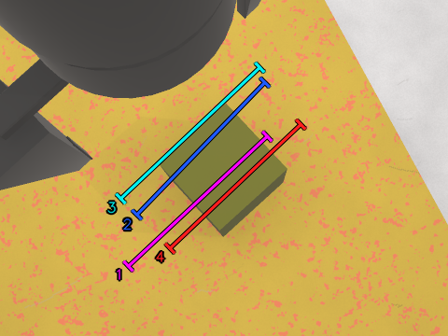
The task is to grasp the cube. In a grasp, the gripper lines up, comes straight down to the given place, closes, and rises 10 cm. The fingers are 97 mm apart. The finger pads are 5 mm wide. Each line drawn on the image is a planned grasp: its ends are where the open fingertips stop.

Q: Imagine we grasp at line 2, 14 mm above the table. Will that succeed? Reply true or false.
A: true
